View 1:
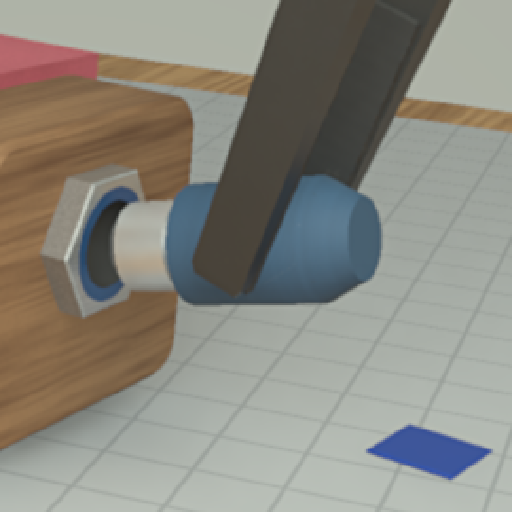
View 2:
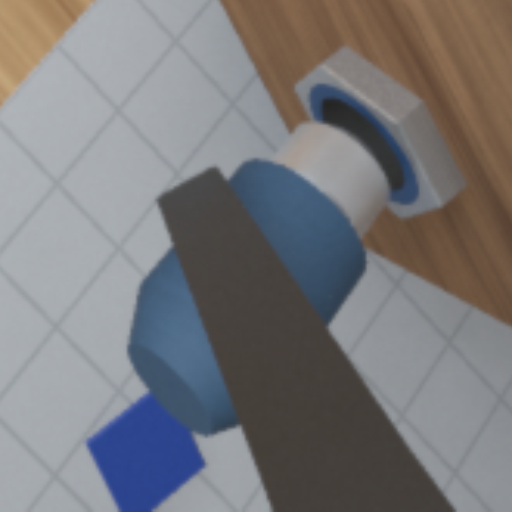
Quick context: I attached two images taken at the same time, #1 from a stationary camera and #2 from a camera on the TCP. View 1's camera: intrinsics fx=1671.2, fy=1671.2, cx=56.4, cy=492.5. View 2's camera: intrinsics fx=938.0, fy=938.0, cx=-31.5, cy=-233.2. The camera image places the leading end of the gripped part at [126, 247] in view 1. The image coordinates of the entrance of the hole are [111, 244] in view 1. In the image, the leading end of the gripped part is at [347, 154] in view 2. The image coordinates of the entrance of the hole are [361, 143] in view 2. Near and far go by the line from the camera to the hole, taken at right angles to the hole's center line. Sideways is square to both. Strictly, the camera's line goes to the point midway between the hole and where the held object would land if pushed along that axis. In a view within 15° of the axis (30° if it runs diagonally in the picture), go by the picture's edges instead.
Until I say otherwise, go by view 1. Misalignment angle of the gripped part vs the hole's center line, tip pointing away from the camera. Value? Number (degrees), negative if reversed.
2

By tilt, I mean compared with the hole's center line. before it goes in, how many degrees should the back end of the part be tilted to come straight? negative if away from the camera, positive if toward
-2°

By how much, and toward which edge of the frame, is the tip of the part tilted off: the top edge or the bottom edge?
14° toward the bottom edge

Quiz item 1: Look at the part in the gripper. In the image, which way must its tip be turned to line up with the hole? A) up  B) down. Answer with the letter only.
A

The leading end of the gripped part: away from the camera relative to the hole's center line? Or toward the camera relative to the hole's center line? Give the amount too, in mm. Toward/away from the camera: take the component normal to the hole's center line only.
0.0 mm
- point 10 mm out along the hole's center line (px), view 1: [159, 256]
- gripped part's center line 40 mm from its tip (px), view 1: [337, 239]
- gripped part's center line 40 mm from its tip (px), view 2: [191, 359]
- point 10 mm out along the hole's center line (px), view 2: [314, 181]
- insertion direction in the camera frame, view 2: [0.84, -0.46, 0.30]
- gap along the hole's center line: 3.0 mm
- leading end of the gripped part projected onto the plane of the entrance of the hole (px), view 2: [361, 143]
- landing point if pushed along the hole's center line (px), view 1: [111, 243]
